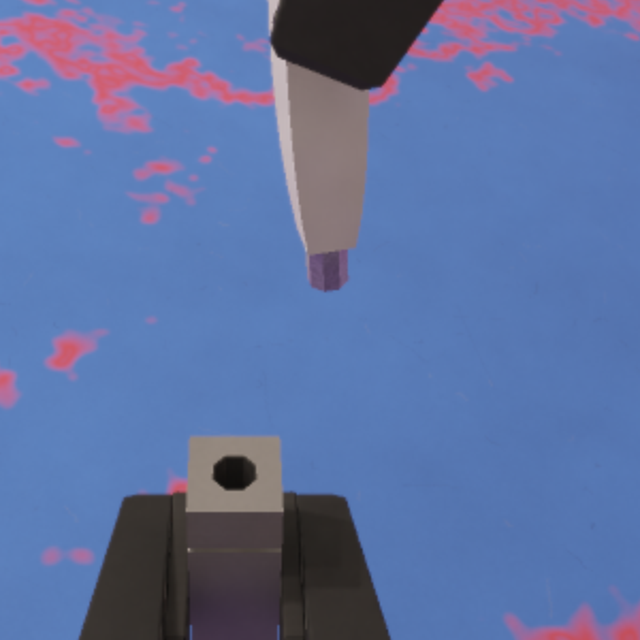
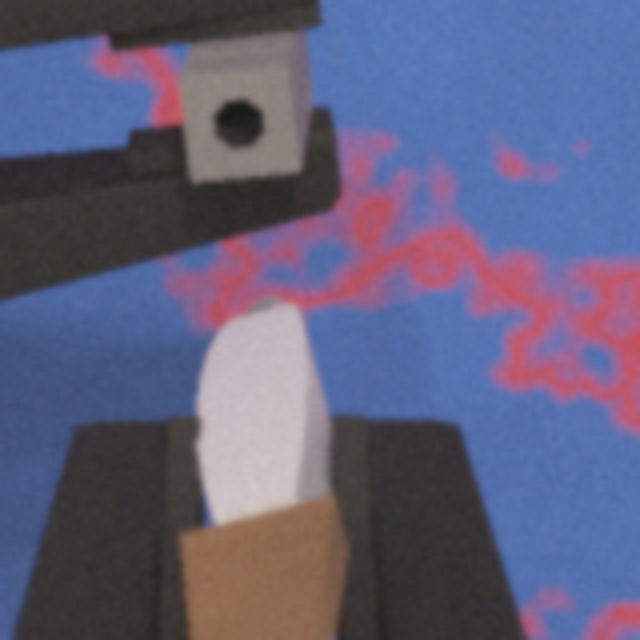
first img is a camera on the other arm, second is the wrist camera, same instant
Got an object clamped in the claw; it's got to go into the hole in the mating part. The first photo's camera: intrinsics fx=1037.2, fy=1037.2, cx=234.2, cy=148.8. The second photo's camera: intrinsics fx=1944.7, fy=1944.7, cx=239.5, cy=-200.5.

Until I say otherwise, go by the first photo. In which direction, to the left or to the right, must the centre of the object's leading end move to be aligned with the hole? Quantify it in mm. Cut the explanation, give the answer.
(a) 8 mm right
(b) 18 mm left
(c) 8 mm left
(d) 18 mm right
c

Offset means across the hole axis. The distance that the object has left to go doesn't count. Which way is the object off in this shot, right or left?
It's off to the right.

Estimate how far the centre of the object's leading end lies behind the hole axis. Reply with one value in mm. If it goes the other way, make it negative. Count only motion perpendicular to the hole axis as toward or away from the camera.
4

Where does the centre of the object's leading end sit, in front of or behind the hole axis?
Behind

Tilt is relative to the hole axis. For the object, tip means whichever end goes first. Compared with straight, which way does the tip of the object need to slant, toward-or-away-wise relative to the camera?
Away from the camera

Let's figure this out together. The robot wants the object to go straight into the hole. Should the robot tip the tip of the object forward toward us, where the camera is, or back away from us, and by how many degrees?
Back away from us, 4 degrees.

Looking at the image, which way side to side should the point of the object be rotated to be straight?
Left

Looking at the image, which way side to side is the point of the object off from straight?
Right

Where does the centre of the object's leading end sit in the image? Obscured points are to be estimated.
(327, 280)

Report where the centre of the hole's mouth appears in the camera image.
(234, 472)

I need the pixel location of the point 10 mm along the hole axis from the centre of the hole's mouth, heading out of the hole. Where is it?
(234, 403)

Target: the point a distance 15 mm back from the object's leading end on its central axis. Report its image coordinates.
(321, 138)

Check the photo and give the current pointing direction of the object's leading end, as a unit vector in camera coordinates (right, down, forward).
[0.08, 0.87, 0.48]

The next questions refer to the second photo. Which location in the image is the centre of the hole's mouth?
(239, 123)

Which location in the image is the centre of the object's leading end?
(269, 319)

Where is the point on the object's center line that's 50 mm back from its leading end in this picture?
(262, 630)

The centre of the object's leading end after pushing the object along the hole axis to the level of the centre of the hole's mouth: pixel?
(288, 216)

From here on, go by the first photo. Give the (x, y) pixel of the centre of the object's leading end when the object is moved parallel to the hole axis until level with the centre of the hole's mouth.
(317, 447)

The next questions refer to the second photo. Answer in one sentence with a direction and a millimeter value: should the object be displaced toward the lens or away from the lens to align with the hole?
It should be displaced 7 mm toward the lens.

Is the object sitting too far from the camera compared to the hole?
Yes
